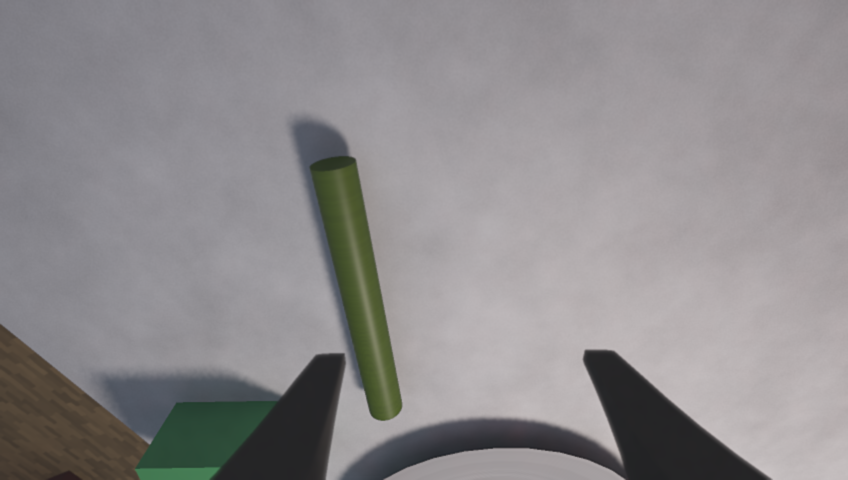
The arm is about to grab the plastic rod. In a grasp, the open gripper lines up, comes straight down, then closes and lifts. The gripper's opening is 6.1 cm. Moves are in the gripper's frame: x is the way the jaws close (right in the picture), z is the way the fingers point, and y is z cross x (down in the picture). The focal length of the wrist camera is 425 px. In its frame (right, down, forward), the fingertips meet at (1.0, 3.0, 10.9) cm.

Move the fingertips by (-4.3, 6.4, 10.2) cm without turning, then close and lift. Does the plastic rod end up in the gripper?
No
